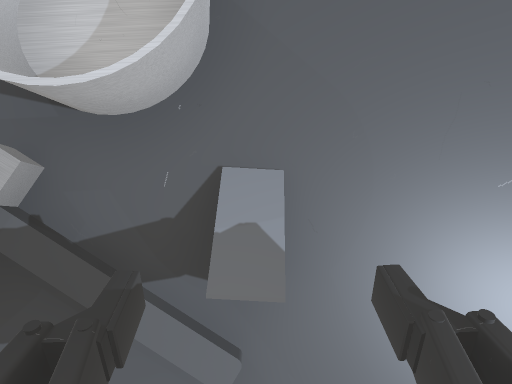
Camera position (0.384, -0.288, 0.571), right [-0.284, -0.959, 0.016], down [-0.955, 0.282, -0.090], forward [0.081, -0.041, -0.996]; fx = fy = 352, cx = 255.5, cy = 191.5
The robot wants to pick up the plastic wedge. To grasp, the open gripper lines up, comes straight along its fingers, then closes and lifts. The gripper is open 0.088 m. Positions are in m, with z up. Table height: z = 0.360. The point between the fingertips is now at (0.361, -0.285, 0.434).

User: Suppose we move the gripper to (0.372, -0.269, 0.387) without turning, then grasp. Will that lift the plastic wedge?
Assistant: Yes.

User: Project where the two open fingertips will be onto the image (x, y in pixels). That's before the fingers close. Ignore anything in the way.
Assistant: (135, 257) and (306, 254)

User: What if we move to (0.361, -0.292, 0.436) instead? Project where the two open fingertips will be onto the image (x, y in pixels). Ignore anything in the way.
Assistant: (160, 283) and (393, 278)

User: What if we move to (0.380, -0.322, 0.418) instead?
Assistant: (225, 212) and (426, 208)

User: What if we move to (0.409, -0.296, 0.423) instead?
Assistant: (147, 164) and (353, 161)

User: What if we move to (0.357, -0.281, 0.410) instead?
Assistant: (154, 289) and (350, 284)

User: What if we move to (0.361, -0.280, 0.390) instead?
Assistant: (160, 275) and (334, 271)

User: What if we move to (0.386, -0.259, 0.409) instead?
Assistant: (89, 241) and (283, 237)

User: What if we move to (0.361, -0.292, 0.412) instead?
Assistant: (174, 274) and (372, 270)
